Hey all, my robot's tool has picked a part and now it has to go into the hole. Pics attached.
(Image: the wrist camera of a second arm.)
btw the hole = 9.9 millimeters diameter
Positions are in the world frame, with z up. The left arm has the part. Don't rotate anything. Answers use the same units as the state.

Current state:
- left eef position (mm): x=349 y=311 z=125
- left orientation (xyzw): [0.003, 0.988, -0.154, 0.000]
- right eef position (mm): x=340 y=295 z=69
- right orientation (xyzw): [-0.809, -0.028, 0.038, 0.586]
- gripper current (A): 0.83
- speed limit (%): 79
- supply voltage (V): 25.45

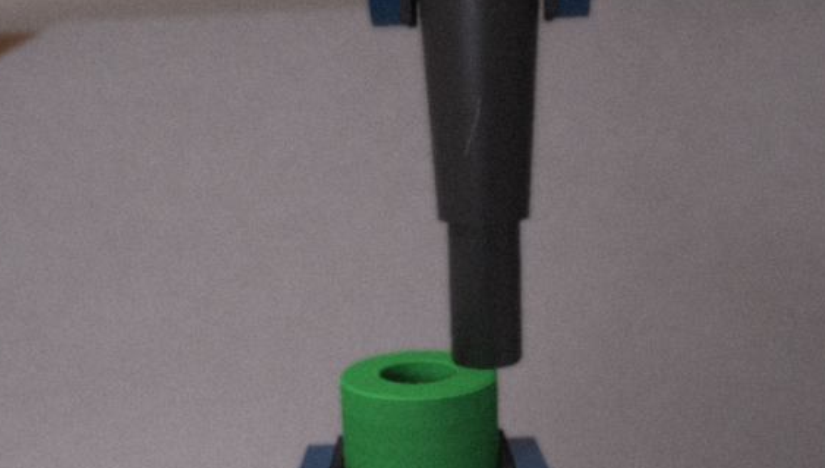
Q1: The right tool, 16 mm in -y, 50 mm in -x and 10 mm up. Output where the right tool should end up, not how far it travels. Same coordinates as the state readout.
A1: x=290 y=279 z=79
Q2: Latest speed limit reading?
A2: 79%
